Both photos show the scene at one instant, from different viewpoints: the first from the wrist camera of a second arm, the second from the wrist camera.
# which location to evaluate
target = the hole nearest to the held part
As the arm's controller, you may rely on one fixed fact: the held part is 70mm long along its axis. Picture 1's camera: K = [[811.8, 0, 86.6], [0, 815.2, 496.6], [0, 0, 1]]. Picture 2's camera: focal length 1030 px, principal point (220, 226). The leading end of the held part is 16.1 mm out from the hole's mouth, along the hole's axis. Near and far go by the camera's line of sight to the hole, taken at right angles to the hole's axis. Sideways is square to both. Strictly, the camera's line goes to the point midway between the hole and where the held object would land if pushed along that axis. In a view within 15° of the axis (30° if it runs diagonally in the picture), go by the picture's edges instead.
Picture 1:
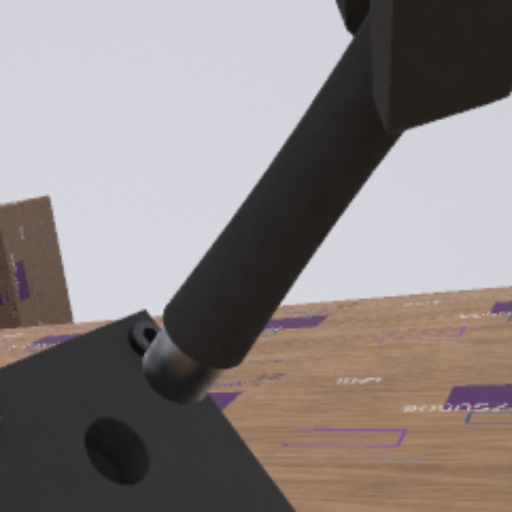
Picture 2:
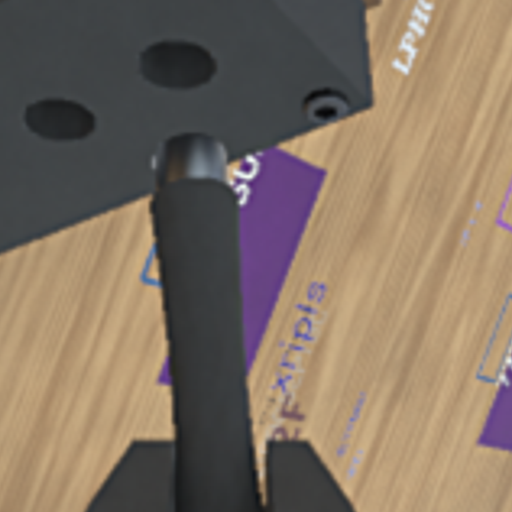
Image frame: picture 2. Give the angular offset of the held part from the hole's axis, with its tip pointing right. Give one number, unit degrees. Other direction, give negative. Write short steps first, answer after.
Tip at (190, 156)
30 mm back along its center line: (206, 347)
If it were straight, that would be at (186, 362)
The difference has a component of 18.7 px right
At about 8.43 px/mm, that's 18.7 / 8.43 = 2.2 mm
Its rear end leans asin(2.2 / 30) = 4° that way, so its tip points left
So: -4
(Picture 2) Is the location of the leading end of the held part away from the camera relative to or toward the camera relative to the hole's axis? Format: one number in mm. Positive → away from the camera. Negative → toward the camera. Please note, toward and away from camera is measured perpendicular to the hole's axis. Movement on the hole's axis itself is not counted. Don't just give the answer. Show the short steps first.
Picture 2: tip at (190, 156), hole at (176, 66)
Picture 1: tip at (174, 376), hole at (118, 451)
Let g be the gap along the axis, d the offset away from picture 2's camera, and s the offset to the right in picture 2
s ≈ 2.2 mm
In picture 2 it looks 11.8 mm out along the axis: 0.77 g + 0.63 d - 0.01 s = 11.8
In picture 1 it looks -2.3 mm across the axis (down is positive): 0.73 d - 0.68 s = -2.3
Solving: g = 16.3 mm, d = -1.1 mm
So: -1.1
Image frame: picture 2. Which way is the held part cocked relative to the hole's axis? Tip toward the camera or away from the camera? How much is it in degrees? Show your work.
If it were straight, the held part would be seen about 56° from end-on
It's seen about 48° from end-on
Its rear end leans 56 - 48 = 8° toward the camera, so its tip points away from the camera
So: Away, 8°
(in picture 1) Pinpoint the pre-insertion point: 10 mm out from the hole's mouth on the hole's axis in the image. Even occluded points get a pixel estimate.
(156, 416)
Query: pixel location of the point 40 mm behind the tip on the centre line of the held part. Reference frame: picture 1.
(364, 107)
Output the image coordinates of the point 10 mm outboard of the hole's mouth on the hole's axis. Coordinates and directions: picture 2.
(174, 123)
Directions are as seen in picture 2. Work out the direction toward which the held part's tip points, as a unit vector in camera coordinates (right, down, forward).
[-0.08, -0.79, 0.61]
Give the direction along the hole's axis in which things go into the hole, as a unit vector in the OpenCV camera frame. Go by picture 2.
[0.00, -0.86, 0.51]
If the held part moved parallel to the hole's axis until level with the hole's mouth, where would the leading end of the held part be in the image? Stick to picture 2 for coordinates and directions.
(191, 62)
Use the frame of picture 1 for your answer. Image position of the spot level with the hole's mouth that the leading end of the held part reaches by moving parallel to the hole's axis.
(111, 436)
